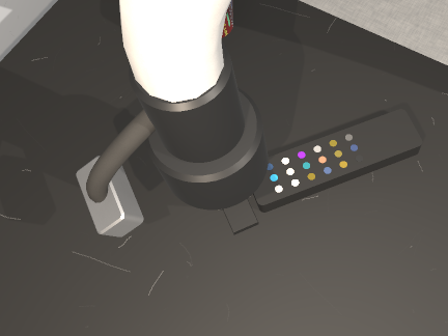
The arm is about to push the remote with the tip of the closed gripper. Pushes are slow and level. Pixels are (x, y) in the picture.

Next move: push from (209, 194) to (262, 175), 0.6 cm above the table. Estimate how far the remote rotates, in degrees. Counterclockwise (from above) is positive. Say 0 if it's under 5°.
0
